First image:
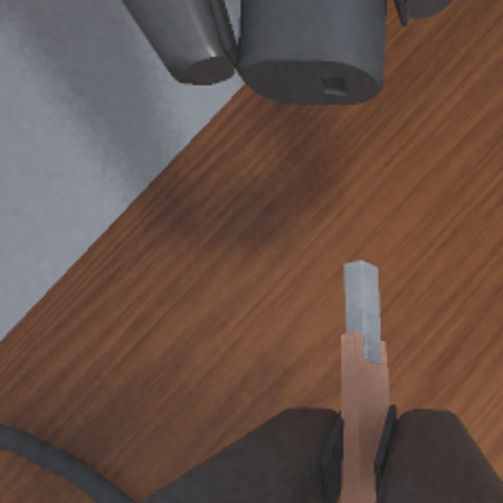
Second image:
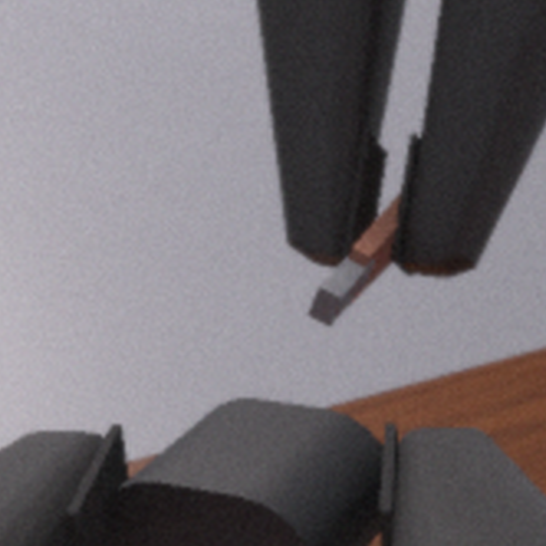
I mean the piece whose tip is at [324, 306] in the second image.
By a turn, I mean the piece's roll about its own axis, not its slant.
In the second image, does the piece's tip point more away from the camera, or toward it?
Toward
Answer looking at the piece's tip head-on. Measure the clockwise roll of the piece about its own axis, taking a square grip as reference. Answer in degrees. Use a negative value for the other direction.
+25
